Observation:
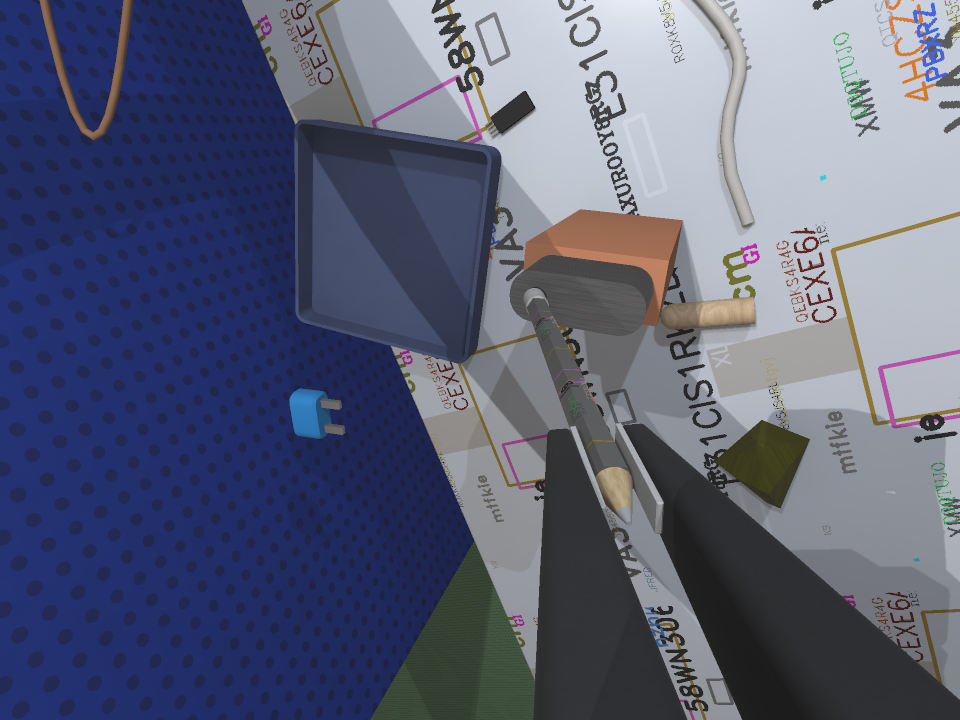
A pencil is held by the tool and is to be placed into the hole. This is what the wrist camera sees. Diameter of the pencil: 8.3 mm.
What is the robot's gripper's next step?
Swing the pencil's tail end 21 degrees left, pivoting on its leading end. Shift the pencil 1 mm right. Then slide it straight in.
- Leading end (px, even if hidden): x=533, y=297
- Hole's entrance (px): x=535, y=298
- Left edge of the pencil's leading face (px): x=525, y=297
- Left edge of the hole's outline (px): x=524, y=297
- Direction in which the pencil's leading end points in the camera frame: [-0.02, -0.35, 0.94]
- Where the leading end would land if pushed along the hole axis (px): x=534, y=297
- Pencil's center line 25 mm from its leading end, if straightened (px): x=514, y=315
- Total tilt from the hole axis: 21 degrees
